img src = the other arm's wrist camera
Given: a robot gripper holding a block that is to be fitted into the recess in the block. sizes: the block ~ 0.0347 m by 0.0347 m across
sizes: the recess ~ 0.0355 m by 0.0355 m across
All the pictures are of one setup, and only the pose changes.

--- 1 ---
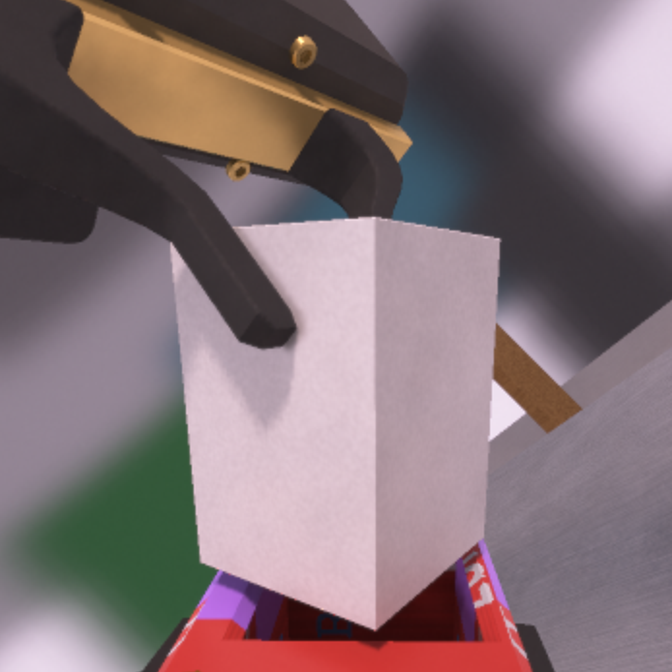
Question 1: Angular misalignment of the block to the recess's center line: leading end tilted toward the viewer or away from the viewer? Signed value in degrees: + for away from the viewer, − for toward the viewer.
0

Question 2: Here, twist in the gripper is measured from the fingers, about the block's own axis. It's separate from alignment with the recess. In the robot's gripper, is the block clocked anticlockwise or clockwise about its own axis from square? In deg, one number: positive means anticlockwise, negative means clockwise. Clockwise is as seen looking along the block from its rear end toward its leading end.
0

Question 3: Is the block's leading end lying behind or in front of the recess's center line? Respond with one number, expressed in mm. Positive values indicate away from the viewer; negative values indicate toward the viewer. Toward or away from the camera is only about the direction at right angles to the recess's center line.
0

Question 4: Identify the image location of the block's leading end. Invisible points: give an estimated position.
(349, 549)

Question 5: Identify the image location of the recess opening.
(367, 573)

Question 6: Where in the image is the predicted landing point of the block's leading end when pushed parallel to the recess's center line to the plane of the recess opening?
(349, 572)

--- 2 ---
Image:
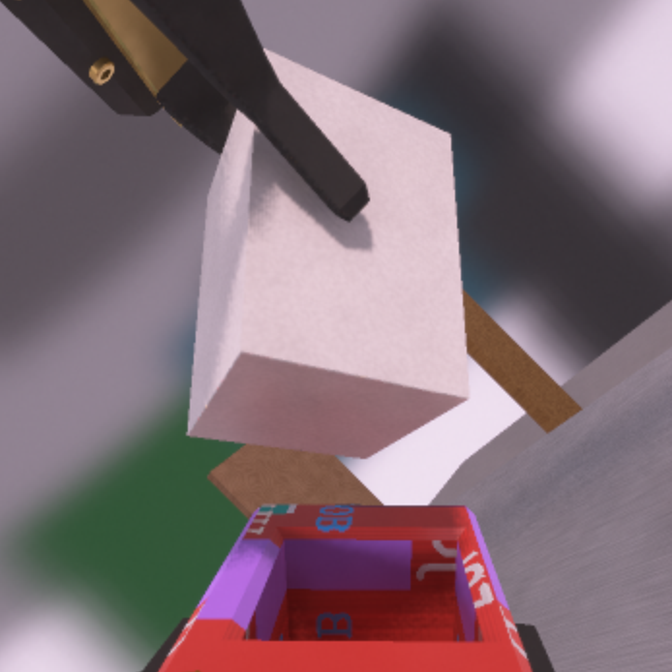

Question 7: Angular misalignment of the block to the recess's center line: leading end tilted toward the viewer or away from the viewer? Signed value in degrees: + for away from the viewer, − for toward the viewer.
-34

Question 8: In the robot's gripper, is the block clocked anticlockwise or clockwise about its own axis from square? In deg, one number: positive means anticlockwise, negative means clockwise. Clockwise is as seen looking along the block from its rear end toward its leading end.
+19

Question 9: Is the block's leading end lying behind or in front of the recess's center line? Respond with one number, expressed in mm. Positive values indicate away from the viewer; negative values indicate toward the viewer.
+1

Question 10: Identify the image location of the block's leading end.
(318, 418)

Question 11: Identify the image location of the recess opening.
(367, 573)

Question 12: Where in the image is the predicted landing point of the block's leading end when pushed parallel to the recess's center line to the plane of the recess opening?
(323, 571)

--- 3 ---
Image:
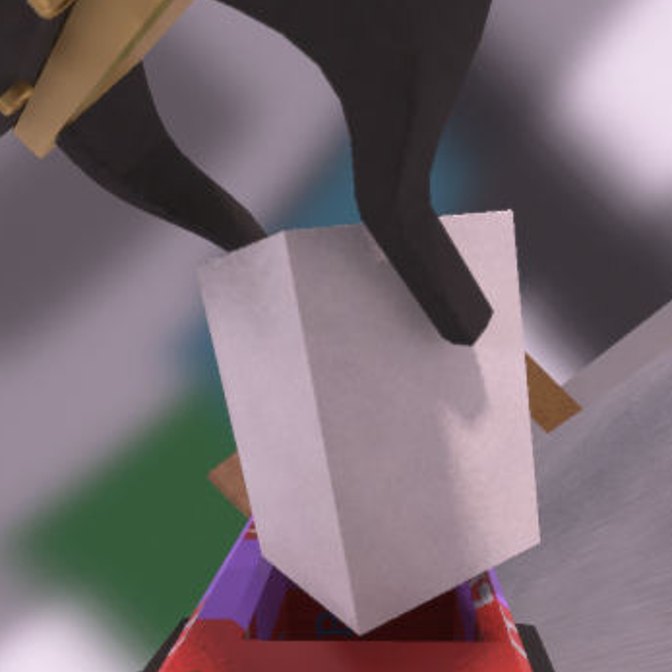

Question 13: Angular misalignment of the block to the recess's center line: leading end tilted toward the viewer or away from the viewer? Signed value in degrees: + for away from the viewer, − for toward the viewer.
0

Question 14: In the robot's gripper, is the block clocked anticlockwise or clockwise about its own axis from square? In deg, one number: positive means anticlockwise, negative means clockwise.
-3

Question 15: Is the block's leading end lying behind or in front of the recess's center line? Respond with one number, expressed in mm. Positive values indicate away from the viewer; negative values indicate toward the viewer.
0

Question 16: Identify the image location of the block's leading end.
(393, 550)

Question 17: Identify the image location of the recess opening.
(367, 573)

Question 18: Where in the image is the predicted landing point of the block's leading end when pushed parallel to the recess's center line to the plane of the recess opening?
(393, 572)

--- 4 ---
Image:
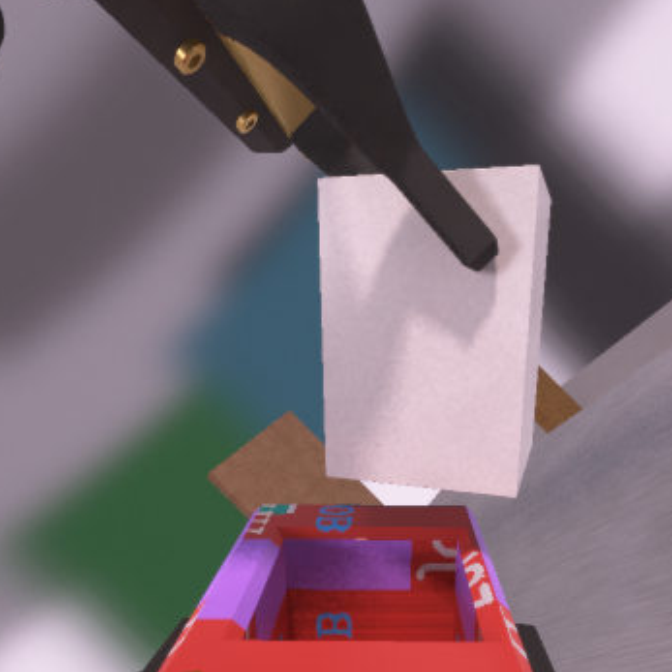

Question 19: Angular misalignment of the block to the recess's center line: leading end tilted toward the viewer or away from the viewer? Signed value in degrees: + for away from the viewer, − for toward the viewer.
0

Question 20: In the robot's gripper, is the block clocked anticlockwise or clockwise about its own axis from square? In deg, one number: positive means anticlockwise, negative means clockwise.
-18

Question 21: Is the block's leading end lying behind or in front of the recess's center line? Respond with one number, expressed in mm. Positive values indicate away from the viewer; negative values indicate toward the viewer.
+23

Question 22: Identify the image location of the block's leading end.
(438, 459)

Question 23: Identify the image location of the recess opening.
(367, 573)

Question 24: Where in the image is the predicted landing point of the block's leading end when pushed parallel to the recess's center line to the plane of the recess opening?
(436, 522)
